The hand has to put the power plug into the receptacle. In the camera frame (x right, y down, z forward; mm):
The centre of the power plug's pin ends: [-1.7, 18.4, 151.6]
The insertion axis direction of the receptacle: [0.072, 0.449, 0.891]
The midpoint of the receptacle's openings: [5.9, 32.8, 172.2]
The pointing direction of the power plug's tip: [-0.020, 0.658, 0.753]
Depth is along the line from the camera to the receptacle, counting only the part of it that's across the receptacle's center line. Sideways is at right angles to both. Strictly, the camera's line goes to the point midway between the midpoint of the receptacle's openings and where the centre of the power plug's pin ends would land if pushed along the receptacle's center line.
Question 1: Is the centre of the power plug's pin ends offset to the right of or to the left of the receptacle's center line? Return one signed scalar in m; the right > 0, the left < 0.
-0.0050
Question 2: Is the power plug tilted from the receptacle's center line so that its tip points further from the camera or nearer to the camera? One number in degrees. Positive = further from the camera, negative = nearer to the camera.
-13
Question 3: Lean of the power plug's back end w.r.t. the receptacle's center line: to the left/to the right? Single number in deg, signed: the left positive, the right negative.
-8
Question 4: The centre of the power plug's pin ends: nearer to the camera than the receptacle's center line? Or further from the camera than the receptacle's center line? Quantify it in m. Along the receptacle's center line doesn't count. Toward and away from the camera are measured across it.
Further, 0.0046 m
